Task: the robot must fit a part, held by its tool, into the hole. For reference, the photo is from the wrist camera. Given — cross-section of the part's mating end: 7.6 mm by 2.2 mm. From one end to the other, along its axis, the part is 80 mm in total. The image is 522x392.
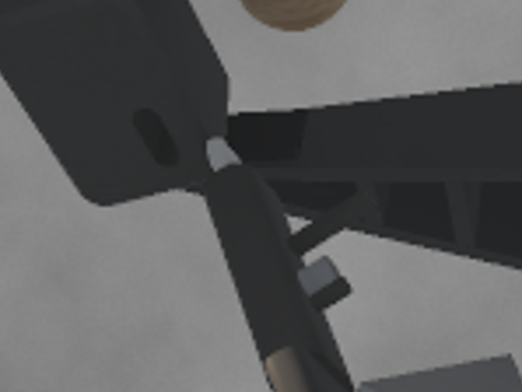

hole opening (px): (156, 138)
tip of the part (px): (227, 159)
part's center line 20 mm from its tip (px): (269, 272)
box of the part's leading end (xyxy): [205, 136, 249, 181]
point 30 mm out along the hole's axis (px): (127, 330)
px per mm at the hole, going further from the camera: 6.8
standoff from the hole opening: 1 mm
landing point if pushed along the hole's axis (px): (228, 151)
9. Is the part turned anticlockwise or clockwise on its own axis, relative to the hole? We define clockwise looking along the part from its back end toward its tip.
anticlockwise
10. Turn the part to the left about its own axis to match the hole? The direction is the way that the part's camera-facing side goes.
no
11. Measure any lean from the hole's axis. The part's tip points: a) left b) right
a
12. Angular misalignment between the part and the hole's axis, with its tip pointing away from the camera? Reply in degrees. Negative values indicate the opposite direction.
+6
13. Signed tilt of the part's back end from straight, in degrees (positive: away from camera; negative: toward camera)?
-6°
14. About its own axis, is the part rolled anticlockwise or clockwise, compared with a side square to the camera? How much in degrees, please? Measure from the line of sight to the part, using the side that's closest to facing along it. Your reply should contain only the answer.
17° anticlockwise
